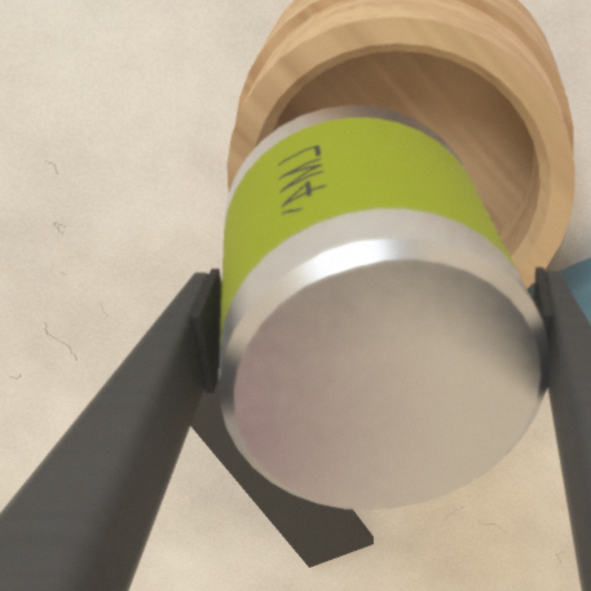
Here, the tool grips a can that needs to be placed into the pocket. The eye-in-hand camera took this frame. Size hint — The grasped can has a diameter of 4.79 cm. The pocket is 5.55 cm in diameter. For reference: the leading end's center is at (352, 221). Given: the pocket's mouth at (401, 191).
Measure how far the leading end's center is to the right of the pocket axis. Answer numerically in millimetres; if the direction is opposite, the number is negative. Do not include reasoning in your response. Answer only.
-8.7

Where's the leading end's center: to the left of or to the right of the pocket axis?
left

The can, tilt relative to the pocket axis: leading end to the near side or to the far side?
far side

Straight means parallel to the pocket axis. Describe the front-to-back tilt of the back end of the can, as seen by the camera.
Leaning toward the camera

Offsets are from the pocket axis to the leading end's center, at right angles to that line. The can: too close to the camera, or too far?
Too far

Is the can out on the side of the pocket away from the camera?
Yes

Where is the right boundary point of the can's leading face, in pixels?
(462, 228)

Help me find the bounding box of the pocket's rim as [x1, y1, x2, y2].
[263, 54, 540, 308]

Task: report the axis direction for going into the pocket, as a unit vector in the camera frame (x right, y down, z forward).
[-0.01, -0.53, 0.85]

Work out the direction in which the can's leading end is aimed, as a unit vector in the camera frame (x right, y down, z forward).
[-0.19, -0.52, 0.84]

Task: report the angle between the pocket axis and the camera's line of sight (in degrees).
25

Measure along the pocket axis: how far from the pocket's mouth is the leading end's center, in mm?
9.0 mm

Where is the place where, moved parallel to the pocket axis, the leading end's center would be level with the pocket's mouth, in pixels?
(356, 201)

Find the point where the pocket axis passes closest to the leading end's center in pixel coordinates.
(400, 211)
